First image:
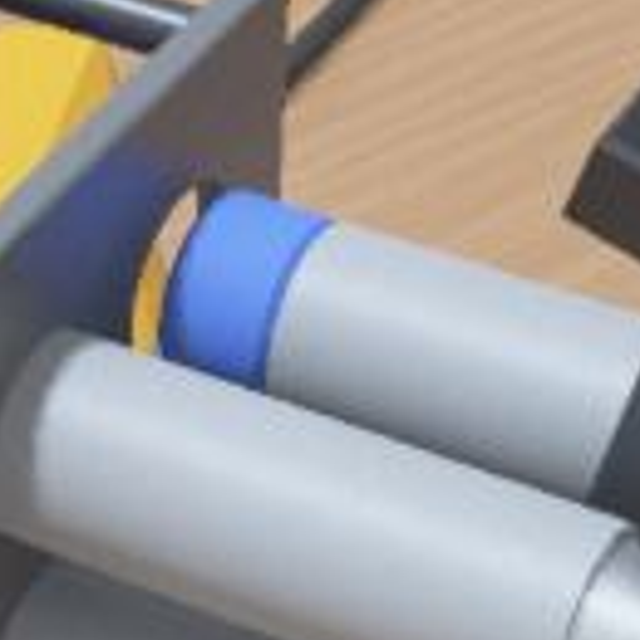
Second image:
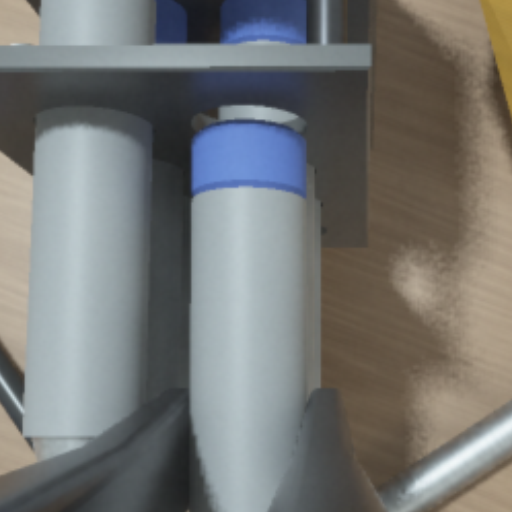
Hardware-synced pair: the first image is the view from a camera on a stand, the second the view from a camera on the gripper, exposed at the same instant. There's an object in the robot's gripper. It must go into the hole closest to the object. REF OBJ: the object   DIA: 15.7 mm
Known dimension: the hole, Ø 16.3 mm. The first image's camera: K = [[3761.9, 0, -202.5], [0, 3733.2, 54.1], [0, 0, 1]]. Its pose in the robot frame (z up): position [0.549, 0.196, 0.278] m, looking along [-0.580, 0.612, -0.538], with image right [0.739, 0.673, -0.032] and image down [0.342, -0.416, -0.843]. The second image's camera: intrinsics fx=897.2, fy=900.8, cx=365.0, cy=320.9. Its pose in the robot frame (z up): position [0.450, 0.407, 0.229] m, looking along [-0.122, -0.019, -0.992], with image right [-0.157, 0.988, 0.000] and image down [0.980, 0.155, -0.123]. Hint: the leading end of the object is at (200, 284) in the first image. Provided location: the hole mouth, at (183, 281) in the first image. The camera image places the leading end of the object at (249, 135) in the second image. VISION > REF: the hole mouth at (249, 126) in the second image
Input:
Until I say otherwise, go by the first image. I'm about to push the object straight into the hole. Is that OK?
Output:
Yes. It's lined up and straight, so guide it straight in.
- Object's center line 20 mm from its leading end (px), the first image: (442, 363)
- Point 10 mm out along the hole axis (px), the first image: (301, 321)
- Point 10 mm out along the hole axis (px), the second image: (249, 196)
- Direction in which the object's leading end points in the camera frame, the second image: [-0.01, -0.99, 0.12]
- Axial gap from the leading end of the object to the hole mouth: 1 mm
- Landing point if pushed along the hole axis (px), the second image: (249, 125)
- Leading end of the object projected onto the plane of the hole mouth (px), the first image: (183, 278)
